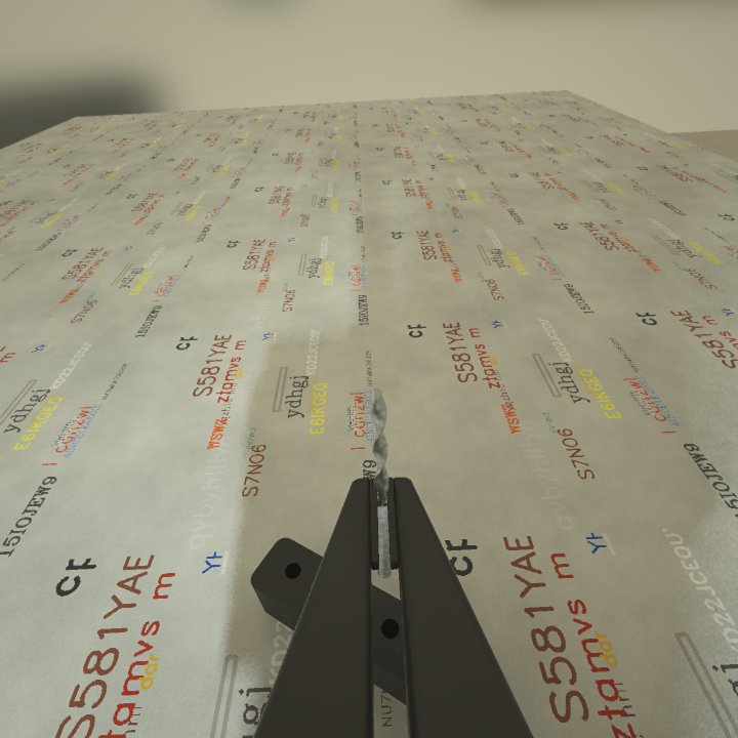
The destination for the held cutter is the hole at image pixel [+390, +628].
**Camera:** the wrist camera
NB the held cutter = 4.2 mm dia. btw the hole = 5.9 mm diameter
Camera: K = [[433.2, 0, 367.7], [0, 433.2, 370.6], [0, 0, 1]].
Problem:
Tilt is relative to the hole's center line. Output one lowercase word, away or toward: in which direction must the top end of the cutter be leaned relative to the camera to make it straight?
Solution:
toward
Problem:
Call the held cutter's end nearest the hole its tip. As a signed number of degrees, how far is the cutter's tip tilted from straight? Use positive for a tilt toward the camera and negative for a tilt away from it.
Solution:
+18°
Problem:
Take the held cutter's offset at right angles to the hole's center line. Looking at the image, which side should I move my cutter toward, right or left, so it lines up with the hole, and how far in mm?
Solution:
Right, 1.1 mm
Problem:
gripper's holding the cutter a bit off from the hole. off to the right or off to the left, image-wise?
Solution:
to the left
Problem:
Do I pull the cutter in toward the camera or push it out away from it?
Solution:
Pull it in toward the camera, 5.2 mm.
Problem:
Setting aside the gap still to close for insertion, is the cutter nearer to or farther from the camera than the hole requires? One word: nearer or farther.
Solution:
farther
